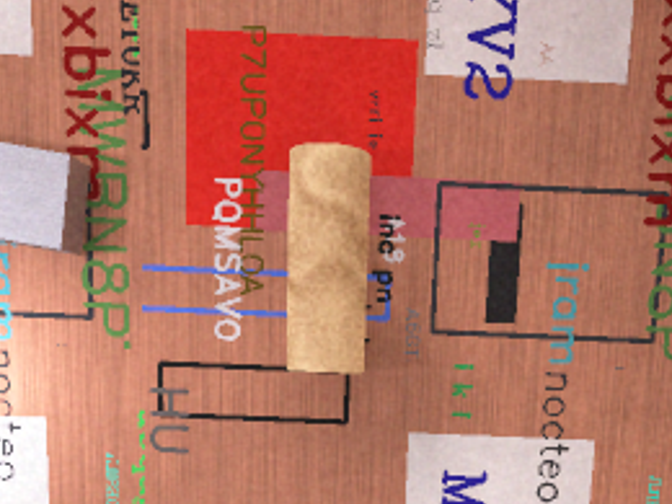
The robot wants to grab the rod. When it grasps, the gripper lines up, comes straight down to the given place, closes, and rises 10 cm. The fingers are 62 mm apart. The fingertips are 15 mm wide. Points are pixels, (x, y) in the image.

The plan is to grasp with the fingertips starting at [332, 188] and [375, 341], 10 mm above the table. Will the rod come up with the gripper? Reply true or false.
false
